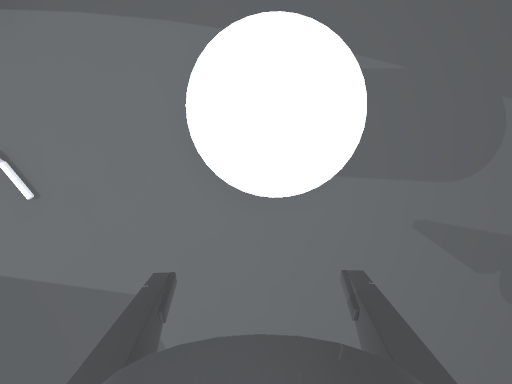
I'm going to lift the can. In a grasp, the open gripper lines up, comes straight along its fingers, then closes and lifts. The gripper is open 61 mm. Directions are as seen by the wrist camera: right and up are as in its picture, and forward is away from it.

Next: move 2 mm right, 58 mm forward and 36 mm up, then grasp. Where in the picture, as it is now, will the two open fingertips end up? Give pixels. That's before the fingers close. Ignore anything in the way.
(204, 183) and (316, 181)

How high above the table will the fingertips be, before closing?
68 mm

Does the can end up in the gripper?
No.

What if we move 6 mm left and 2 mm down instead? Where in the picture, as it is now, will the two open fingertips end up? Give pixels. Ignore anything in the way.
(160, 281) and (323, 279)

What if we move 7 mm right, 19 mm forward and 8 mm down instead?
(204, 284) and (345, 282)

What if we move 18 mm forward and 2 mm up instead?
(186, 261) and (329, 259)
